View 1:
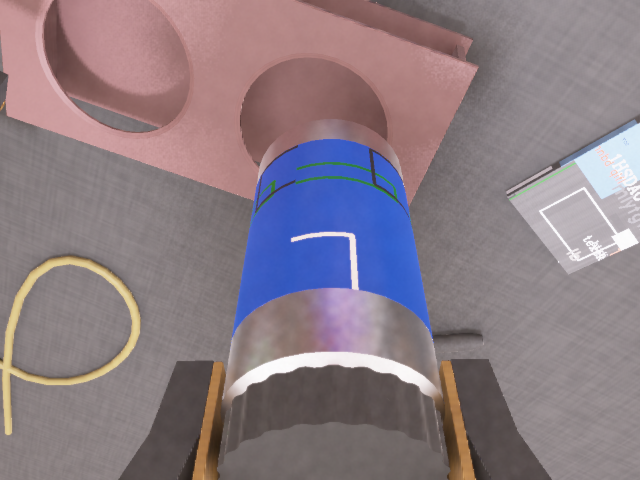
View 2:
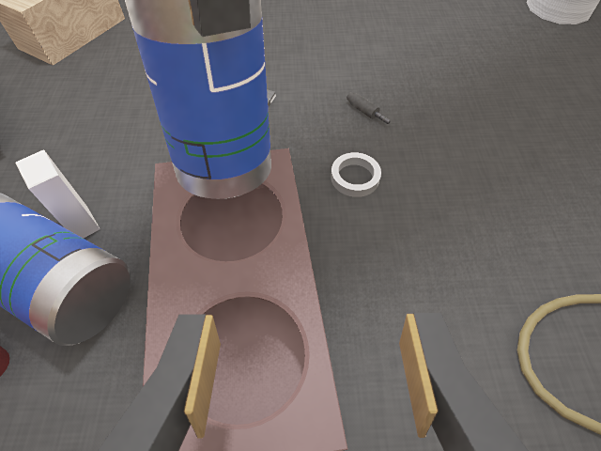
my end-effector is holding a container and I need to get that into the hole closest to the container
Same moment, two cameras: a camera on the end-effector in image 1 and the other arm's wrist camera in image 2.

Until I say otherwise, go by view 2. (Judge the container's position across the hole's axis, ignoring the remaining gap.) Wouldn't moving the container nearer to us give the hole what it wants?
Yes
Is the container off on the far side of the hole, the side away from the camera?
Yes
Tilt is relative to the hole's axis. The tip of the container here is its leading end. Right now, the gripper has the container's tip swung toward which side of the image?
Left
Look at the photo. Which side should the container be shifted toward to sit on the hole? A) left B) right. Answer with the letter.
A
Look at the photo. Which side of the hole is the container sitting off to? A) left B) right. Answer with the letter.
B
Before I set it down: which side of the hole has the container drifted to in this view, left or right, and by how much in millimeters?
Right, 2.4 millimeters
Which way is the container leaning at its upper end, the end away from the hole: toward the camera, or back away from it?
Back away from it
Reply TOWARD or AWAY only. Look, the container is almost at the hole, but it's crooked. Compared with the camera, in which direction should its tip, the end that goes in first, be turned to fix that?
AWAY
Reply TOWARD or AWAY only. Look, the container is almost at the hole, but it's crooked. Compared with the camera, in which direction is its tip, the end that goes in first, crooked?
TOWARD
